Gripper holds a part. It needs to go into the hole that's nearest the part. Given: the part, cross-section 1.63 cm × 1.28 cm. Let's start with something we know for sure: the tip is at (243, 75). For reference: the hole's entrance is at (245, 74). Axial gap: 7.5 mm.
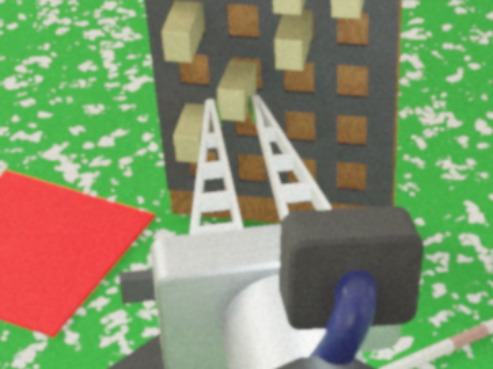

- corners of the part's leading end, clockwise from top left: (231, 60), (254, 63), (254, 89), (232, 87)
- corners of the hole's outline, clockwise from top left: (229, 57), (260, 59), (261, 90), (232, 88)
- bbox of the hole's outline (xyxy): [229, 57, 261, 90]
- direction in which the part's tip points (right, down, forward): [0.13, -0.58, 0.80]
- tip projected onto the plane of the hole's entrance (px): (246, 67)

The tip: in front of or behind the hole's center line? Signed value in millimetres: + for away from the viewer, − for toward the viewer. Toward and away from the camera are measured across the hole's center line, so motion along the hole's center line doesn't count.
-4.1

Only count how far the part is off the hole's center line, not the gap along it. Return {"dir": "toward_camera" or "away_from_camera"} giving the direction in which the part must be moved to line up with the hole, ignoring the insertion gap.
{"dir": "away_from_camera"}

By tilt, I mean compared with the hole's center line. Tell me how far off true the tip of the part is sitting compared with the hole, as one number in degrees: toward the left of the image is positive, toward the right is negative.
-2°

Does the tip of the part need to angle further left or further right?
Further left

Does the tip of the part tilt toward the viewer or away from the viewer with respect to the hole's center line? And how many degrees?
7° away

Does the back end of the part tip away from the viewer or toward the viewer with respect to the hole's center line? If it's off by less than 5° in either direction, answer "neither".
toward
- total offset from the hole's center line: 4.2 mm
